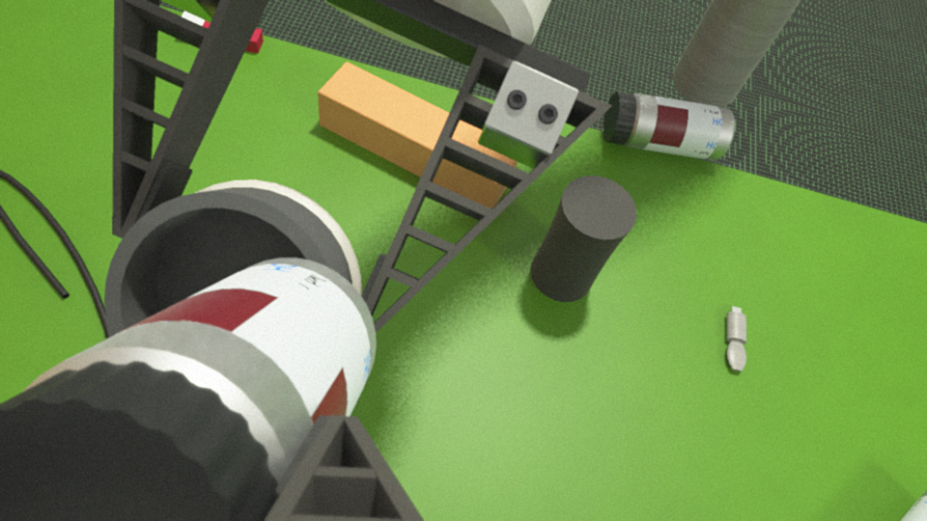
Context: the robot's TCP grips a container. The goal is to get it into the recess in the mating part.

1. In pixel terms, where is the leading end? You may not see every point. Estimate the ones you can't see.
(294, 338)
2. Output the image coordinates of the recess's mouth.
(221, 309)
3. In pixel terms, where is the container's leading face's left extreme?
(221, 337)
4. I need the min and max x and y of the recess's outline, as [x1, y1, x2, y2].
[120, 207, 322, 405]
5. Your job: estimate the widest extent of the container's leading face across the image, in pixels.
149
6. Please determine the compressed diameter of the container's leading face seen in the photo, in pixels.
140
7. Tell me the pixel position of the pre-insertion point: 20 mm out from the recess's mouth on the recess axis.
(181, 333)
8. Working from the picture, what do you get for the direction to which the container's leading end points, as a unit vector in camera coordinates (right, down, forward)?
[0.02, -0.16, 0.99]
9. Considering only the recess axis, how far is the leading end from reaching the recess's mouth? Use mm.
0 mm
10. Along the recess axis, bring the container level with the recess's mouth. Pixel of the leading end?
(294, 338)
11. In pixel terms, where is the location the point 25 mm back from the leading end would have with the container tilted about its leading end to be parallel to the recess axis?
(258, 375)
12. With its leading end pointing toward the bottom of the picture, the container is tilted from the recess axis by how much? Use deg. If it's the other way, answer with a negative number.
0
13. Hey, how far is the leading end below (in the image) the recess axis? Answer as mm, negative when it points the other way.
7
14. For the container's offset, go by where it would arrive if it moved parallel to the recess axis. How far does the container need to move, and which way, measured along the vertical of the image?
7 mm toward the top
